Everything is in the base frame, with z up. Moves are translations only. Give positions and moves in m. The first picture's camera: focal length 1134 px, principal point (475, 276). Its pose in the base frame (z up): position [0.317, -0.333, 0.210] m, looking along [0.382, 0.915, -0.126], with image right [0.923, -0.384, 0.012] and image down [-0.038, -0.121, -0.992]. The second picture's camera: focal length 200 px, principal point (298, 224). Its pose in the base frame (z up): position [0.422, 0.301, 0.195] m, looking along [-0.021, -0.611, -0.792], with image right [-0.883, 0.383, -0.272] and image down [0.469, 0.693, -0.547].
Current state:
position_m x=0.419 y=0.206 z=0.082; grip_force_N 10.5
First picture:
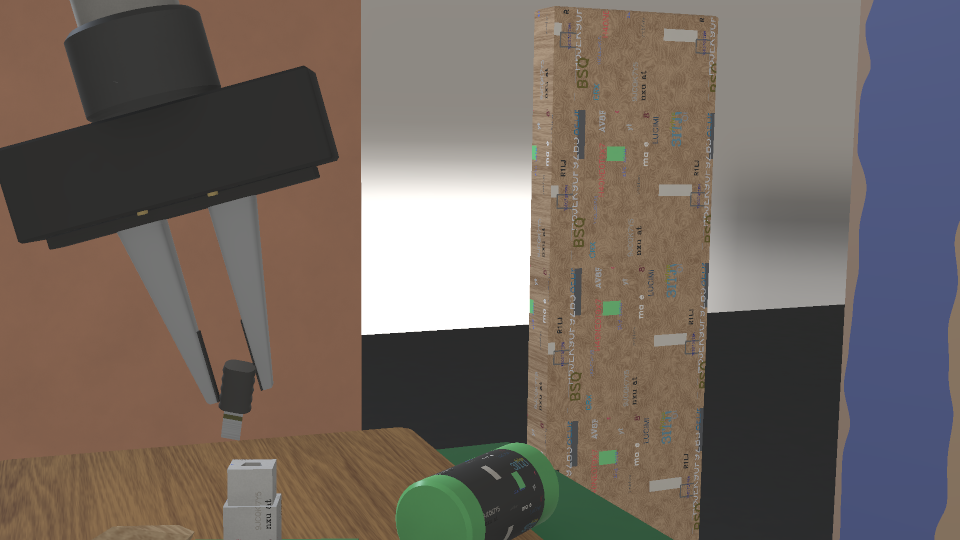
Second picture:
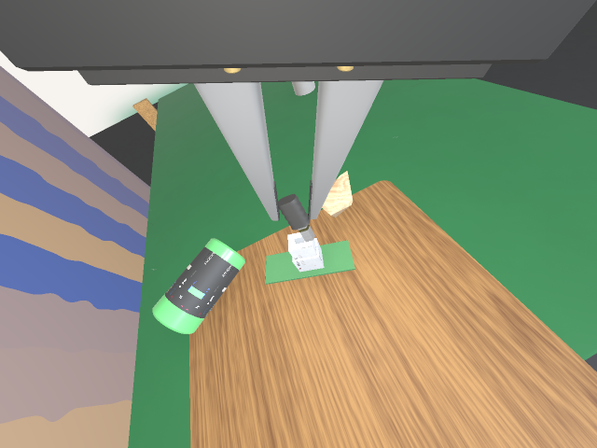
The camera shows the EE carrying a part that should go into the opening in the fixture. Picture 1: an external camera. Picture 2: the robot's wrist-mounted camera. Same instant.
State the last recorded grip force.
10.5 N

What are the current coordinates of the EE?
x=0.419 y=0.206 z=0.082

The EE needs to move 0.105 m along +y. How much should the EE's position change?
x=0.000 y=0.105 z=0.000
